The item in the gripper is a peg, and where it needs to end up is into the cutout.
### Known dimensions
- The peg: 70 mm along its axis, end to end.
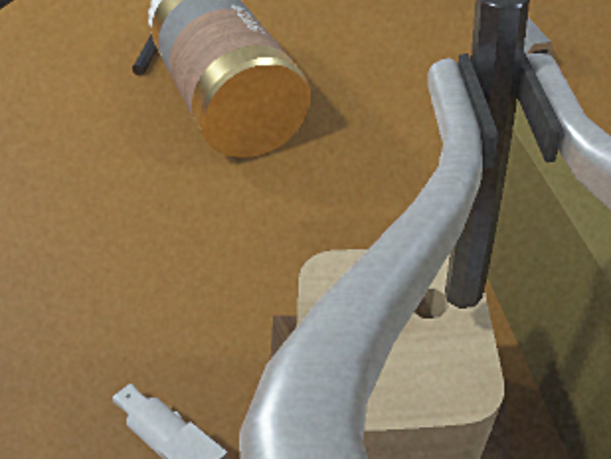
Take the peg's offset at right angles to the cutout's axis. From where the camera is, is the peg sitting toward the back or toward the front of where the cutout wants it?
front
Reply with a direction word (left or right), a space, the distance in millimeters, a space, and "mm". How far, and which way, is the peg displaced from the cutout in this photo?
right 7.2 mm
